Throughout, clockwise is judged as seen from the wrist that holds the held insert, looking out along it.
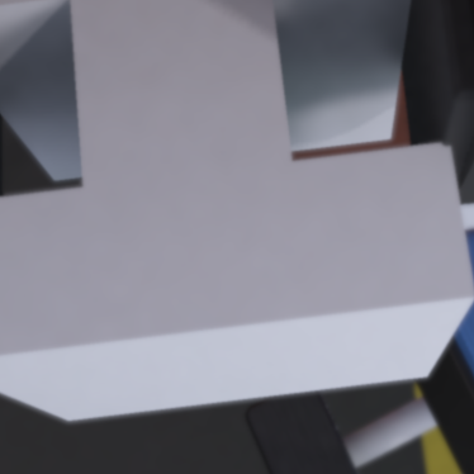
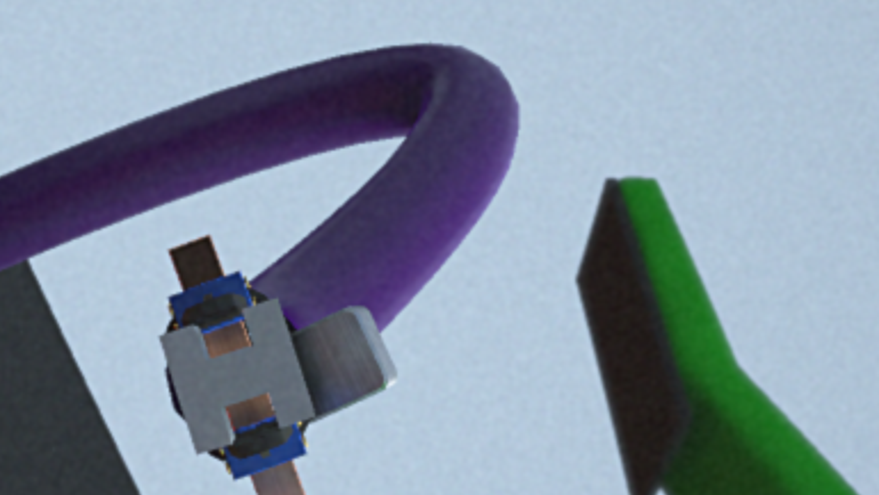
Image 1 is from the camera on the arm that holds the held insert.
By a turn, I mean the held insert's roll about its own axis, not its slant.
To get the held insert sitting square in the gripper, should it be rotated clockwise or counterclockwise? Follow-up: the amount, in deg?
Clockwise, 2°
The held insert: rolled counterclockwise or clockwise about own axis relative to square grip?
Counterclockwise
